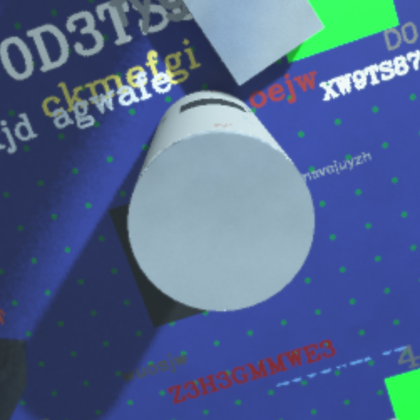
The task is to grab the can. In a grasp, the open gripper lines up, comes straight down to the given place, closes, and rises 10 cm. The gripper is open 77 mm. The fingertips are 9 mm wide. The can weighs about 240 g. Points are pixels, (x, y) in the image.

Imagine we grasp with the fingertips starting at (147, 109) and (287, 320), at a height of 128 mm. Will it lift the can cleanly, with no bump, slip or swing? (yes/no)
yes
